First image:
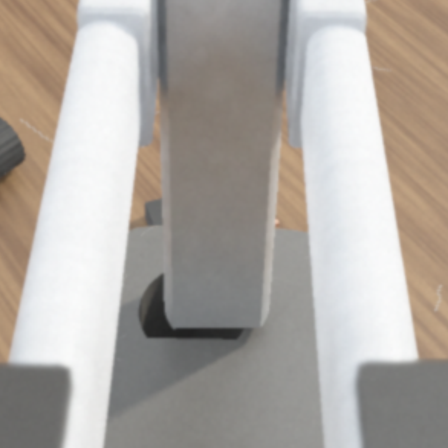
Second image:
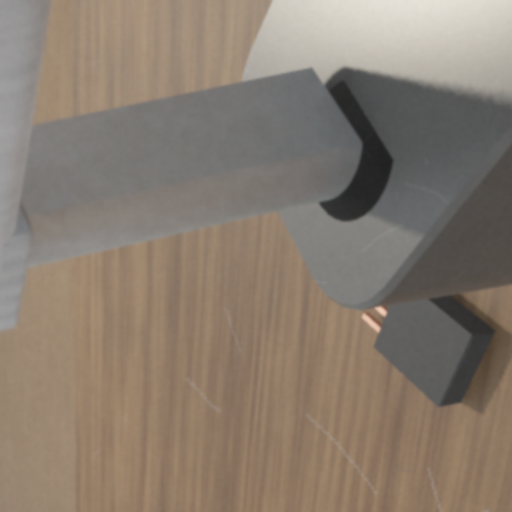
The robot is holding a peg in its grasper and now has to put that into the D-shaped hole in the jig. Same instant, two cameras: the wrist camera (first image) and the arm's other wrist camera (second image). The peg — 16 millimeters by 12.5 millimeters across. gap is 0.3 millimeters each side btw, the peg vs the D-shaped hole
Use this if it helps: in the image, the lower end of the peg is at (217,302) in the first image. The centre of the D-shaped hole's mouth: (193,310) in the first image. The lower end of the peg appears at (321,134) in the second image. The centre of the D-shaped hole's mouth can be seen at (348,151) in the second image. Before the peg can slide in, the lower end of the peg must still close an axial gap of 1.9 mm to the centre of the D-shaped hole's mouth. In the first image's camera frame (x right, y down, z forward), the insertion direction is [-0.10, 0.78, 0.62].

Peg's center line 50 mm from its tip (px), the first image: (222,48)
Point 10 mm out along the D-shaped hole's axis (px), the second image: (273,161)
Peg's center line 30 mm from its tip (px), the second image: (94,183)
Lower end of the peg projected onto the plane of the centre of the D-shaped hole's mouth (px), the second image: (334,132)
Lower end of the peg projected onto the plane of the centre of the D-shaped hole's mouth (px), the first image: (216,309)

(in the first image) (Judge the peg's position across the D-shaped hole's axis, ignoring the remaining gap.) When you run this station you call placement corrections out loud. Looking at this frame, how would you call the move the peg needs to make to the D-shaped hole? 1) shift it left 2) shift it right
1

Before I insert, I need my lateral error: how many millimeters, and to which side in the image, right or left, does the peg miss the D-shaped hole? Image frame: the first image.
3.5 mm, right

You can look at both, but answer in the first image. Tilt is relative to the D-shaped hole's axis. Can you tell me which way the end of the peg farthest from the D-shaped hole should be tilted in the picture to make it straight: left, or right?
Right

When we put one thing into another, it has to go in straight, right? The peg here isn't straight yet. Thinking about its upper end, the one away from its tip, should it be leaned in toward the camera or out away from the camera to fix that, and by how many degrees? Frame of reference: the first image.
In toward the camera, 3 degrees.

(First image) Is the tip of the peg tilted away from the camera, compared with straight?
No
